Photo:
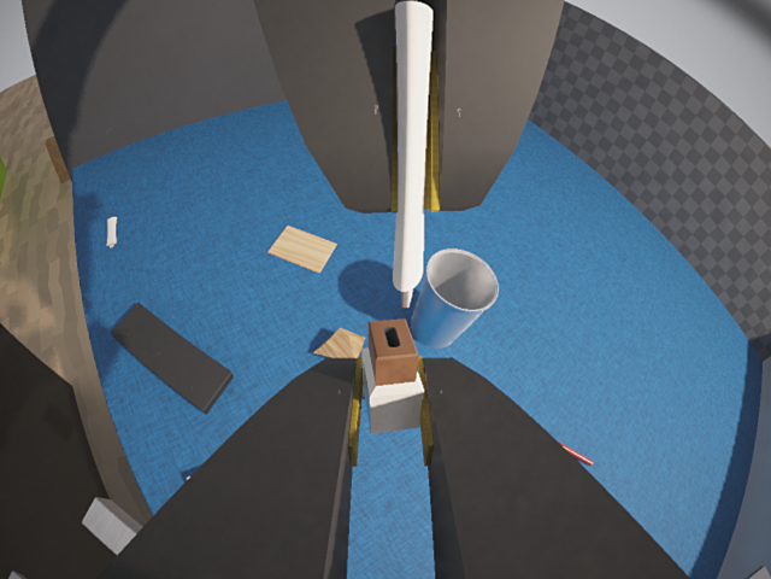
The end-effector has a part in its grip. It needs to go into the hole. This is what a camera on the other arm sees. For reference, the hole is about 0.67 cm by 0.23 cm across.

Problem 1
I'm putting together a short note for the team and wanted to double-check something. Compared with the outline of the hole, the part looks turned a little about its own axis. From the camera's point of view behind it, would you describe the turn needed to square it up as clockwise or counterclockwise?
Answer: Counterclockwise

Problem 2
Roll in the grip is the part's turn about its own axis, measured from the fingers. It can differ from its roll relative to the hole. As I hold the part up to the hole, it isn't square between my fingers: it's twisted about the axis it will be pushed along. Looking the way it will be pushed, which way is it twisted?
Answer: Clockwise

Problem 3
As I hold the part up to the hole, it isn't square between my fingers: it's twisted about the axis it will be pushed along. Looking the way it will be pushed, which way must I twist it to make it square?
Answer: Counterclockwise

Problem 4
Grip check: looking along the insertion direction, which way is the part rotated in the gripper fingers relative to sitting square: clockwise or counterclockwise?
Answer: Clockwise

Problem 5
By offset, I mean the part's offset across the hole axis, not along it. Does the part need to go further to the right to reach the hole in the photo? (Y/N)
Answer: N

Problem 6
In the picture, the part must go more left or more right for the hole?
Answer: More left

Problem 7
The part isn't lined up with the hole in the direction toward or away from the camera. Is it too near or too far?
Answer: Too far

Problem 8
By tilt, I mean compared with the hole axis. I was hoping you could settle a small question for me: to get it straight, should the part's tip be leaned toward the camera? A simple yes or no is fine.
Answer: Yes

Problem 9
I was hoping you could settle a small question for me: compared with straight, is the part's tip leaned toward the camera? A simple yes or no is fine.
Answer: No
